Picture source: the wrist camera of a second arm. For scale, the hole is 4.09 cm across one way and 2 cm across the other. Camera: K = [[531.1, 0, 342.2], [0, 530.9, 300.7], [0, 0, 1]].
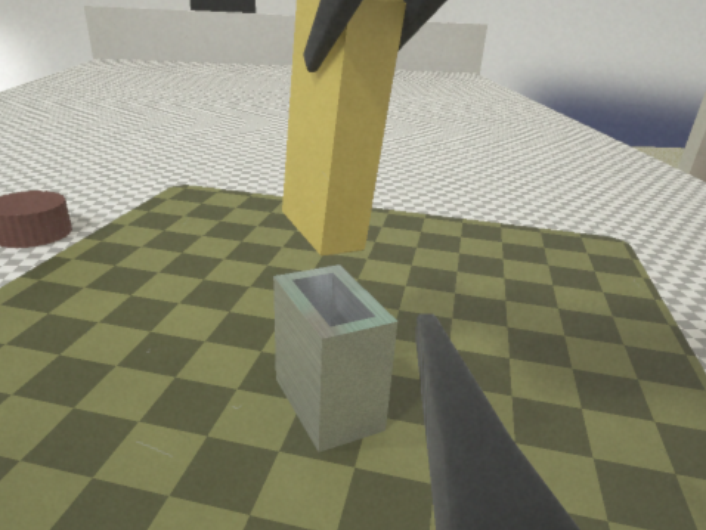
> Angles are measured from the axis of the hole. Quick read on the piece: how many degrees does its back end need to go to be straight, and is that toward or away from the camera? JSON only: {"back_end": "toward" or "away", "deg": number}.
{"back_end": "away", "deg": 3}

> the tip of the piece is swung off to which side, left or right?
left

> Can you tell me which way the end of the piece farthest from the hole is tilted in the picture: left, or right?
Right

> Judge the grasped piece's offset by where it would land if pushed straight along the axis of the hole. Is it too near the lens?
No

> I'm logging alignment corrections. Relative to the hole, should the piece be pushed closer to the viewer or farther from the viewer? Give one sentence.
It should be pushed closer to the viewer.

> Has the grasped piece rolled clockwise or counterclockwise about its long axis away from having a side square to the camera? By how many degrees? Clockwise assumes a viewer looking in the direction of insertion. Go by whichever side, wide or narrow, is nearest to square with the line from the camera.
27° counterclockwise

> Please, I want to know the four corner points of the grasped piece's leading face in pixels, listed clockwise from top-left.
[285, 214], [320, 211], [360, 251], [321, 255]

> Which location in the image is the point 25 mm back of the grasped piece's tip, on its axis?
[327, 174]

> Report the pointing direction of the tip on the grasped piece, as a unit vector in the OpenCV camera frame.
[-0.13, 0.83, 0.54]

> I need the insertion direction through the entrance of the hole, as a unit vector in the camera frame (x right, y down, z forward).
[-0.04, 0.86, 0.50]

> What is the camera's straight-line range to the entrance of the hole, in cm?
22.3 cm

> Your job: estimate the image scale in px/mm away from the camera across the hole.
1.2

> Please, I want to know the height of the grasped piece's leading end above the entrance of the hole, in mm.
24.1

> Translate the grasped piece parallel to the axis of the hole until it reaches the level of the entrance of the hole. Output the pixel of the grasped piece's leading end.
[319, 282]

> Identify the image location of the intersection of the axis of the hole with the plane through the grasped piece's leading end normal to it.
[333, 244]
